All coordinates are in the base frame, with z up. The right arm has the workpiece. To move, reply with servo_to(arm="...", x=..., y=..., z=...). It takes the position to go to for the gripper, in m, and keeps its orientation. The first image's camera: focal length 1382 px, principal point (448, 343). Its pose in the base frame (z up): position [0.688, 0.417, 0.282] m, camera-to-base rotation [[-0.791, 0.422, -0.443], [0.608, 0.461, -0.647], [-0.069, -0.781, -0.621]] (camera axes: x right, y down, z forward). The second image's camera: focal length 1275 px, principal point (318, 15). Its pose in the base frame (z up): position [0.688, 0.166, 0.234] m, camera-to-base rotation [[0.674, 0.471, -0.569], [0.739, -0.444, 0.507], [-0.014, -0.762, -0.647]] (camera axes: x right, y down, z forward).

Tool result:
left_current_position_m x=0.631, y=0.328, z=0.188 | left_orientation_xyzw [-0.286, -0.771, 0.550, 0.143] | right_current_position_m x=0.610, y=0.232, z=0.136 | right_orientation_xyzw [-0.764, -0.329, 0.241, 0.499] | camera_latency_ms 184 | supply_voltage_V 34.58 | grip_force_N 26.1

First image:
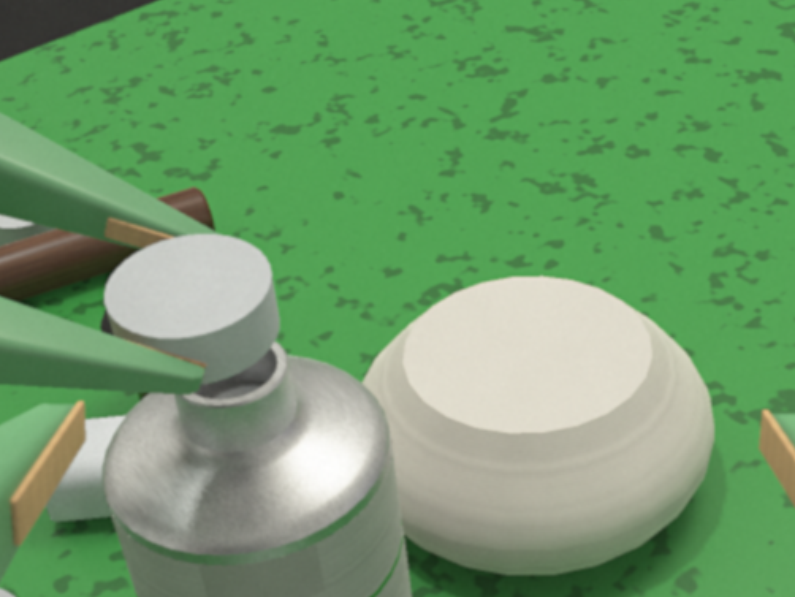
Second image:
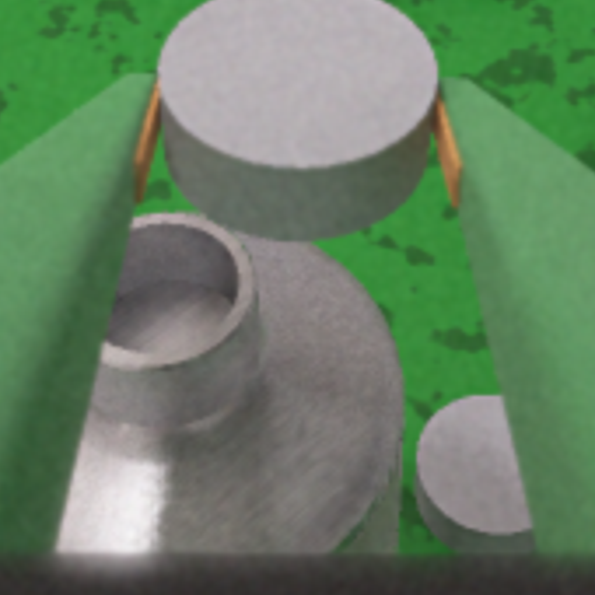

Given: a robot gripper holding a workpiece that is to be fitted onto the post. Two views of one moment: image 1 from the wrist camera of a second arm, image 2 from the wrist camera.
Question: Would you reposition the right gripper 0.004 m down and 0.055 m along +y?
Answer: servo_to(arm="right", x=0.610, y=0.287, z=0.132)

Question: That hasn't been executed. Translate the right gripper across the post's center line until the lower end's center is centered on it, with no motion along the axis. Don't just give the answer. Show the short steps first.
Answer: Now at x=0.610, y=0.232, z=0.136
Move by x=-0.010, y=-0.014, z=0.000
x: 0.610 - 0.010 = 0.600
y: 0.232 - 0.014 = 0.218
z: 0.136 + 0.000 = 0.136
So: servo_to(arm="right", x=0.600, y=0.218, z=0.136)
